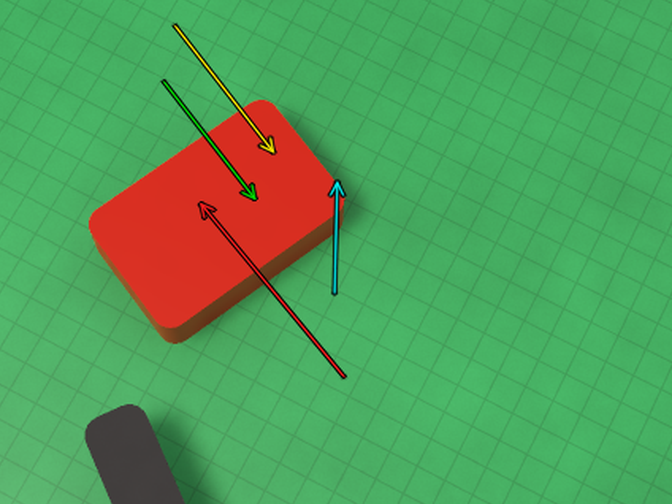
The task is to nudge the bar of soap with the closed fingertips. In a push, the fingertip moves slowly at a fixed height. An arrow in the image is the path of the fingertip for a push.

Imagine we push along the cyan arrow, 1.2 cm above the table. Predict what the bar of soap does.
It slides, and turns counterclockwise by about 25° (seen from above).
